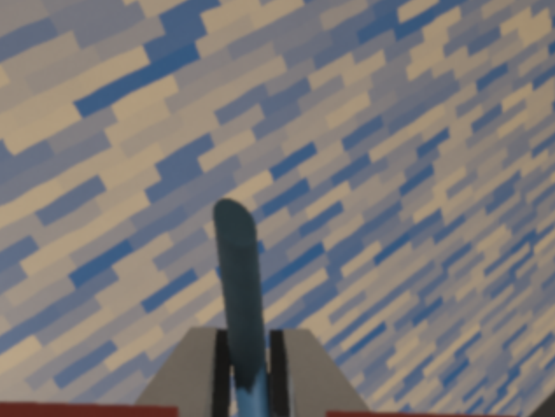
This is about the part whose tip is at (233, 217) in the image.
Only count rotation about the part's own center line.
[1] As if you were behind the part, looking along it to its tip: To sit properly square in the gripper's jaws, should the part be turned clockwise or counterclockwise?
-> counterclockwise
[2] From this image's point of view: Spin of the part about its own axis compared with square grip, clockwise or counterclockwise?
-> counterclockwise
